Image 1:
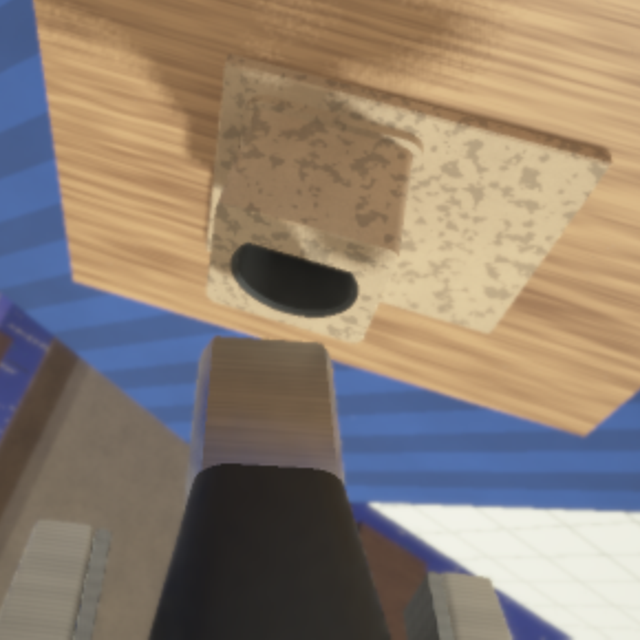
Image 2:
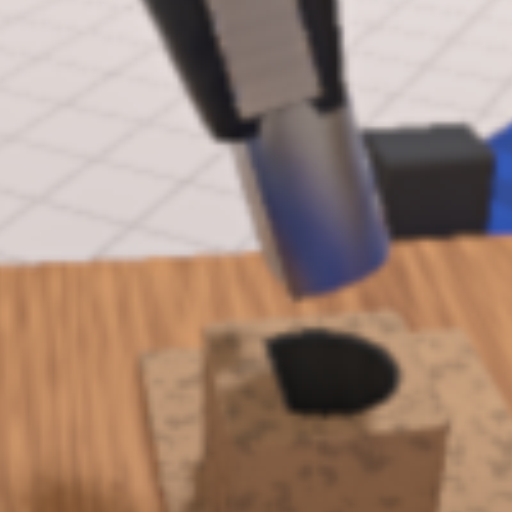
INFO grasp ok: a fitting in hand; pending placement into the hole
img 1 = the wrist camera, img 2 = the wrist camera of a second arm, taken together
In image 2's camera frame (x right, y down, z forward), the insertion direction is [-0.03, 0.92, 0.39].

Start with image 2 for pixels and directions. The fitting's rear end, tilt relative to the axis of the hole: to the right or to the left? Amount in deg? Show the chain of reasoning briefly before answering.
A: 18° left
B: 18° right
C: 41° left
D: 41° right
Tip at [318, 270]
20 mm back along its center line: [283, 145]
If it were straight, that would be at [325, 148]
The difference has a component of 43.3 px to the left
At about 6.97 px/mm, that's 43.3 / 6.97 = 6.2 mm
Its rear end leans asin(6.2 / 20) = 18° that way, so its tip points to the right
=> A
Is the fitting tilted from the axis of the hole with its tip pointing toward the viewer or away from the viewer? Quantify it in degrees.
9° toward
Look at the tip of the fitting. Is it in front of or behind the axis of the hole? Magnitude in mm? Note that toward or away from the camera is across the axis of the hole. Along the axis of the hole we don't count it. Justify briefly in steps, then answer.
Image 2: tip at [318, 270], hole at [321, 371]
Image 1: tip at [265, 364], hole at [293, 279]
Let g be the gap along the axis, d the offset away from image 2's camera, and s the offset to the right in image 2
s ≈ -1.4 mm
In image 2 it looks 14.9 mm out along the axis: 0.83 g + 0.56 d = 14.9
In image 1 it looks -0.8 mm across the axis (right is positive): 0.97 d - 0.24 s = -0.8
Solving: g = 18.7 mm, d = -1.2 mm
=> 1.2 mm in front
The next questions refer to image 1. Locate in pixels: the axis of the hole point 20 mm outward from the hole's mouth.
[267, 377]
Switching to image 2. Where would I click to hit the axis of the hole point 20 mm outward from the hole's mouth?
[328, 260]
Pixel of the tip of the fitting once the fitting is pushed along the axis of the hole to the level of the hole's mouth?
[312, 375]
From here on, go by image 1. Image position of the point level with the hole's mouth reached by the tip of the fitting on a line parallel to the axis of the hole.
[290, 273]
